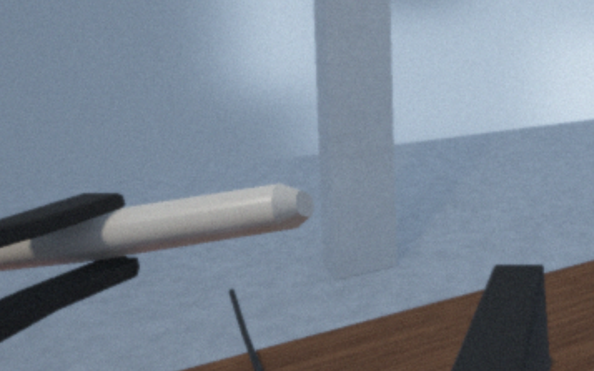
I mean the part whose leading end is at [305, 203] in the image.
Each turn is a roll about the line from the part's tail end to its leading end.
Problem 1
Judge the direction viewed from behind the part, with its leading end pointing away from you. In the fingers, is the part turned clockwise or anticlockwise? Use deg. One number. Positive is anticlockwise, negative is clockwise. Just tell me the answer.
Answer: 25.8
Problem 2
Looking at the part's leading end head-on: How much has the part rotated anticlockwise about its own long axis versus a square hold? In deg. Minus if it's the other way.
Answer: -25.8
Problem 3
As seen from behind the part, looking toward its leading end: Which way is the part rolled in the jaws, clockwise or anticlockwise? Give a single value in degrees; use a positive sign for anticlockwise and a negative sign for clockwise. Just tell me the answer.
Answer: 25.8
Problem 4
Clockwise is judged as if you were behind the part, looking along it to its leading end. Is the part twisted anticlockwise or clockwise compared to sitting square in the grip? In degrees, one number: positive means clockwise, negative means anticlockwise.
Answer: -25.8
